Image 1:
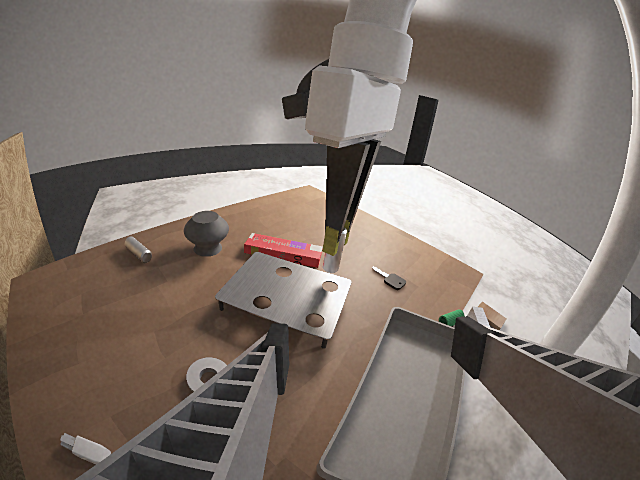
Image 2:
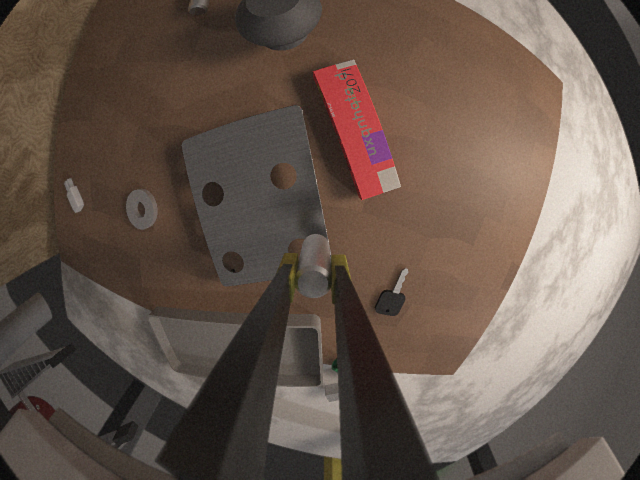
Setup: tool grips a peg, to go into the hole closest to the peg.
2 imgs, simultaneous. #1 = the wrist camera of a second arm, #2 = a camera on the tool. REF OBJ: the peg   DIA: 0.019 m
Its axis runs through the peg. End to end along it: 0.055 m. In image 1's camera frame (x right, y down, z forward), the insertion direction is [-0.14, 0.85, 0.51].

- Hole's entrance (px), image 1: (330, 286)
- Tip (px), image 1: (330, 269)
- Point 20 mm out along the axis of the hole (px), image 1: (333, 272)
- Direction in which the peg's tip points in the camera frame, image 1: [-0.14, 0.85, 0.51]
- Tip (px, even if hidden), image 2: (315, 246)
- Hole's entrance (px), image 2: (300, 250)
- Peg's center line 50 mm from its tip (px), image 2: (313, 279)
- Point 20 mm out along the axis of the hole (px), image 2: (297, 260)
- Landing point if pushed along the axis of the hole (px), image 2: (316, 240)
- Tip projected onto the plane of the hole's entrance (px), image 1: (328, 277)

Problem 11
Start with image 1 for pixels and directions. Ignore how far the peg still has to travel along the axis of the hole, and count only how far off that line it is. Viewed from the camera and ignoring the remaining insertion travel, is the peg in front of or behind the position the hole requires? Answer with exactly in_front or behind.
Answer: behind

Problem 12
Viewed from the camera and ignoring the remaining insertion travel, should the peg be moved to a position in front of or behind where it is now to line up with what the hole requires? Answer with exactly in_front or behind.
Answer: in_front

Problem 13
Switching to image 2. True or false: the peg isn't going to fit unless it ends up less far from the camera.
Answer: False
